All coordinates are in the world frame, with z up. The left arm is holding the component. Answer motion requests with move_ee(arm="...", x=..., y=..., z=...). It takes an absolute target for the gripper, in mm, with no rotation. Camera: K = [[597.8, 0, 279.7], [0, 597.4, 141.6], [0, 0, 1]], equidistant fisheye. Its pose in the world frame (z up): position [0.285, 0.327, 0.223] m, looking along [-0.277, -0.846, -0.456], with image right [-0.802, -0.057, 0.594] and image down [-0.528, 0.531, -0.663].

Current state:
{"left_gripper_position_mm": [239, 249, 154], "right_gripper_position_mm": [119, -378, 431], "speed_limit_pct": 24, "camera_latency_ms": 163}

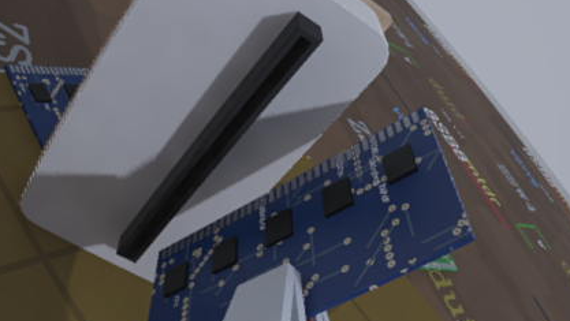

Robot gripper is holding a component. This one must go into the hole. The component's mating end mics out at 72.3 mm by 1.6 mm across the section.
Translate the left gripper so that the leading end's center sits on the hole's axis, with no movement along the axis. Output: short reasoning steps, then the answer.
Now at [239, 249, 154]
Move by [18, 2, -5]
x: 239 + 18 = 257
y: 249 + 2 = 251
z: 154 - 5 = 149
=> move_ee(arm="left", x=257, y=251, z=149)

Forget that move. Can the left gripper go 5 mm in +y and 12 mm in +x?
move_ee(arm="left", x=251, y=254, z=154)

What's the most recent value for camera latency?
163 ms
